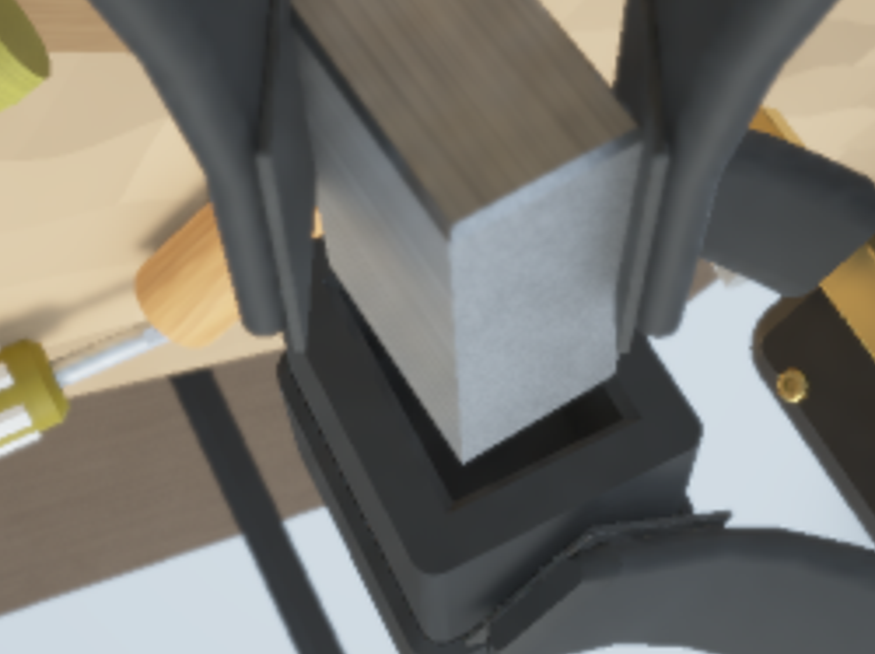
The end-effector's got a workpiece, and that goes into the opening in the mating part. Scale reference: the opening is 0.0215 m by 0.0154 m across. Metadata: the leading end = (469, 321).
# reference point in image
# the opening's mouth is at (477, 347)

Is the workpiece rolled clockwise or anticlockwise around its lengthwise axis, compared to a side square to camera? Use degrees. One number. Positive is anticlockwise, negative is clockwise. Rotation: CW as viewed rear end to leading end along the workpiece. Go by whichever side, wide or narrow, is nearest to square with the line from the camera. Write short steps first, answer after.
Across its leading end, its midline runs from (401, 359) to (535, 284)
Square to the camera, that would run from (390, 324) to (547, 318)
So it's rolled about 30° anticlockwise
Answer: 30
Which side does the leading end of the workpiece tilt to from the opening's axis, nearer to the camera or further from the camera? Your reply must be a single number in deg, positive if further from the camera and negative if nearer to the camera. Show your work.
If it were straight, the workpiece would be seen about 28° from end-on
It's seen about 27° from end-on
Its rear end leans 28 - 27 = 1° nearer to the camera, so its leading end points further from the camera
Answer: 1
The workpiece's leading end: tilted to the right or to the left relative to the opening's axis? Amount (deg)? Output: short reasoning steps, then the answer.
Leading end at (469, 321)
30 mm back along its center line: (459, 78)
If it were straight, that would be at (460, 70)
The difference has a component of 1.0 px to the left
At about 17.68 px/mm, that's 1.0 / 17.68 = 0.1 mm
Its rear end leans asin(0.1 / 30) = 0° that way
Answer: 0°
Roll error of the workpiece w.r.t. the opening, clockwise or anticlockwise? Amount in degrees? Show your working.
Across its leading end, its midline runs from (401, 359) to (535, 284)
Matched to the opening, that would run from (398, 354) to (538, 289)
So it's rolled about 5° anticlockwise
Answer: anticlockwise, 5°
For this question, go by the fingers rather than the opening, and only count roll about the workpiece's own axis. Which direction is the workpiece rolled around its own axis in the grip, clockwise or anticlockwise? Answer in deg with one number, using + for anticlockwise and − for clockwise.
32
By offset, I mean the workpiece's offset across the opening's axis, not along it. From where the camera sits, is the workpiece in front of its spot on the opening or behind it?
in front
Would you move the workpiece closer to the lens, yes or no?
No
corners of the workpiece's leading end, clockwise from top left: (341, 269), (472, 199), (602, 375), (465, 455)
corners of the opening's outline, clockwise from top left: (337, 284), (499, 212), (624, 413), (452, 497)
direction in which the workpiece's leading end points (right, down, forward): [0.01, 0.49, 0.87]
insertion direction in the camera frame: [0.01, 0.51, 0.86]
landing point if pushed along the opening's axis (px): (471, 386)
